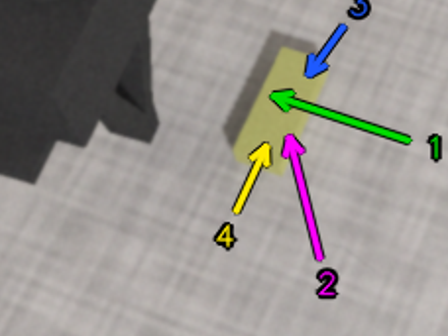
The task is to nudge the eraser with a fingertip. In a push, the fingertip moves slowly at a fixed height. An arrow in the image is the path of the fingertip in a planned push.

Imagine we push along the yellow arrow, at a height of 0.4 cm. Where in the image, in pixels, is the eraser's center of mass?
(282, 110)

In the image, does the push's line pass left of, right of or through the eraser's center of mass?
Through it

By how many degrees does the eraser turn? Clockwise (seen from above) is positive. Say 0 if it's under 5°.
0
